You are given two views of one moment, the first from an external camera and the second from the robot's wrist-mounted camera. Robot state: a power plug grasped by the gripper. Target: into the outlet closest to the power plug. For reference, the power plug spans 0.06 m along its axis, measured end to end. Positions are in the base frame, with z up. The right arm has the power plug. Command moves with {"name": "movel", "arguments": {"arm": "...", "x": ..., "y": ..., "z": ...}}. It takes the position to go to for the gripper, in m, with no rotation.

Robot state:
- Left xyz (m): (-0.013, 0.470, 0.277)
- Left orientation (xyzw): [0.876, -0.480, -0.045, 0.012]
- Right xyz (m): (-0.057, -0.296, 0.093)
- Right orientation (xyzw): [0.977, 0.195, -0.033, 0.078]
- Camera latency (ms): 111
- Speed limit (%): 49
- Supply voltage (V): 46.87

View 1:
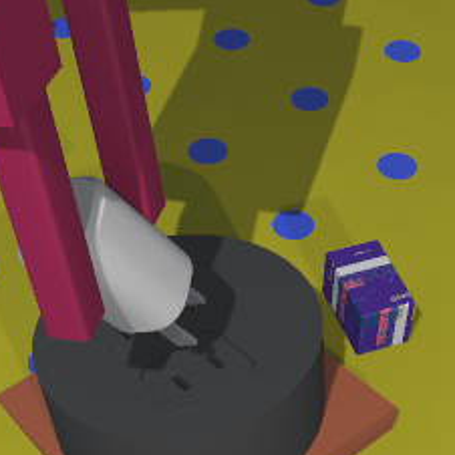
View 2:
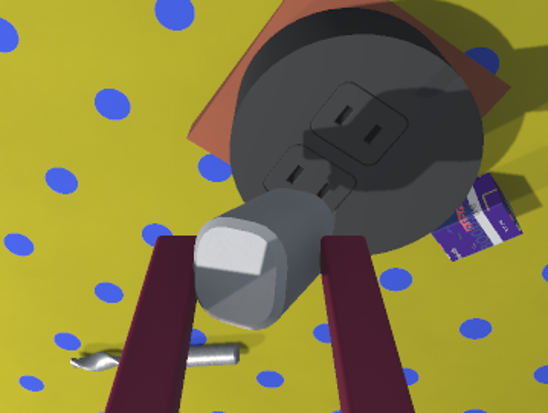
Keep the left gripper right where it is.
{"name": "movel", "arguments": {"arm": "left", "x": -0.013, "y": 0.470, "z": 0.277}}
